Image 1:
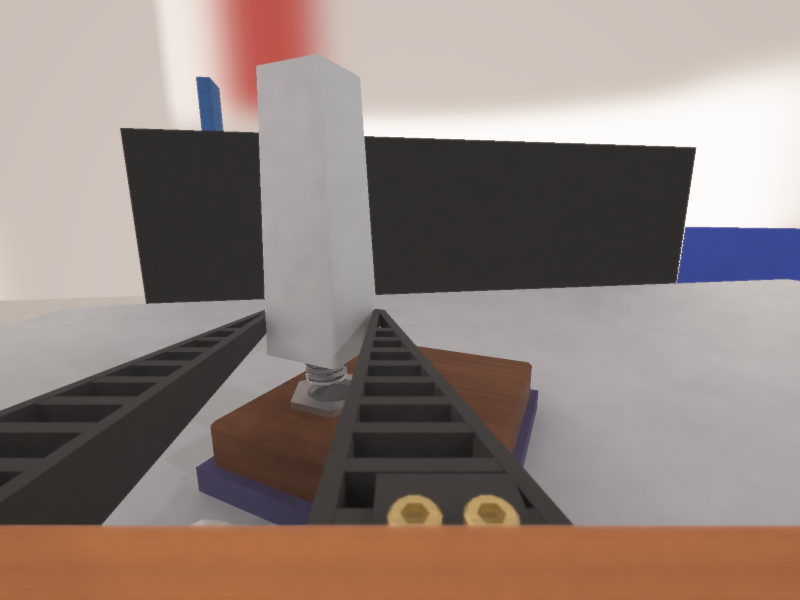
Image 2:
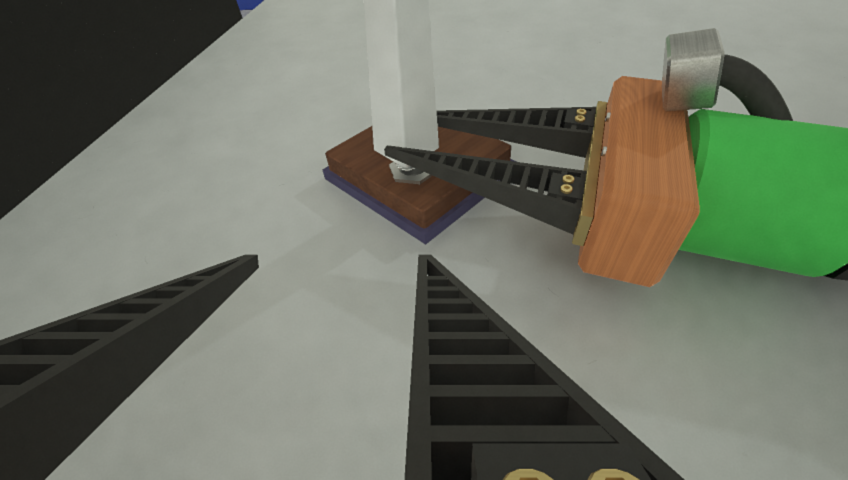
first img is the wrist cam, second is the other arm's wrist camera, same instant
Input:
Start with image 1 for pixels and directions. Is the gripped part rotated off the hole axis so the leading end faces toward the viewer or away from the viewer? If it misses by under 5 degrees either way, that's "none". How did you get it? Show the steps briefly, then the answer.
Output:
If it were straight, the gripped part would be seen about 67° from end-on
It's seen about 64° from end-on
Its top leans 67 - 64 = 3° toward the viewer, so its leading end points away from the viewer
Final answer: none
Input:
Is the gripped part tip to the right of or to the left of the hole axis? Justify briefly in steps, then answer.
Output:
Leading end at (326, 376), hole at (334, 389)
Gap along the axis ≈ 4.1 mm
Pushed straight in, it lands at (327, 386)
Its miss has a component of 6.8 px to the left
Scale that way ≈ 2.64 px/mm
Offset = 6.8 / 2.64 = 2.6 mm
Final answer: left
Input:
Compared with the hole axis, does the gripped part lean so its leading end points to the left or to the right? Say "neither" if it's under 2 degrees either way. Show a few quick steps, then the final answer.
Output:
Leading end at (326, 376)
50 mm back along its center line: (319, 247)
If it were straight, that would be at (320, 246)
The difference has a component of 0.7 px to the left
At about 2.87 px/mm, that's 0.7 / 2.87 = 0.2 mm
Its top leans asin(0.2 / 50) = 0° that way
Final answer: neither
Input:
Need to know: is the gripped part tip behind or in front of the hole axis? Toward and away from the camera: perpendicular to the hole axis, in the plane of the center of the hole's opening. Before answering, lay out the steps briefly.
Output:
Image 1: leading end at (326, 376), hole at (334, 389)
Image 2: leading end at (407, 163), hole at (413, 166)
Let g be the gap along the axis, d the offset away from image 1's camera, and s the offset to the right in image 1
s ≈ -2.6 mm
In image 1 it looks 5.0 mm out along the axis: 0.91 g + 0.42 d = 5.0
In image 2 it looks -3.5 mm across the axis (right is positive): -0.97 d + 0.22 s = -3.5
Solving: g = 4.1 mm, d = 3.0 mm
Final answer: behind
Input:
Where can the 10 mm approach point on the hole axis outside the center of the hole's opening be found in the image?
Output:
(333, 364)
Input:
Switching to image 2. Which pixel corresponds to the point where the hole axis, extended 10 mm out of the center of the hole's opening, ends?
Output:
(411, 154)
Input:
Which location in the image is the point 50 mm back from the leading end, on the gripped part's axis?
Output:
(402, 93)
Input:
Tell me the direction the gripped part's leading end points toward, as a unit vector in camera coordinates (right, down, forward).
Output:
[0.03, 0.69, 0.73]
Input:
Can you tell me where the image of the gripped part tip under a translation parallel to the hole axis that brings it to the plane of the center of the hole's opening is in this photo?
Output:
(408, 168)
